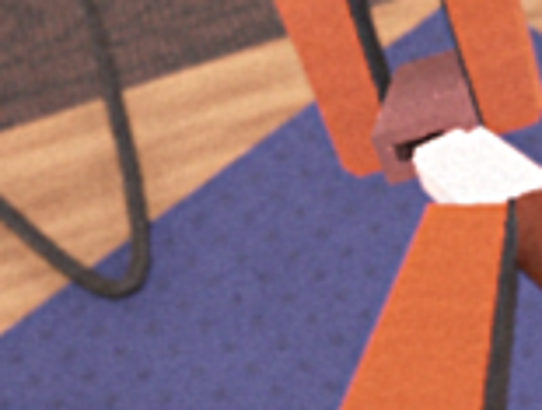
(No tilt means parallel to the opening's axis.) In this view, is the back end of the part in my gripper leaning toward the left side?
No
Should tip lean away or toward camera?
toward
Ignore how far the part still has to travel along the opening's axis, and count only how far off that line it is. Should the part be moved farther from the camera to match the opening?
Yes
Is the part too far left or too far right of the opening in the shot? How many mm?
Right, 2 mm
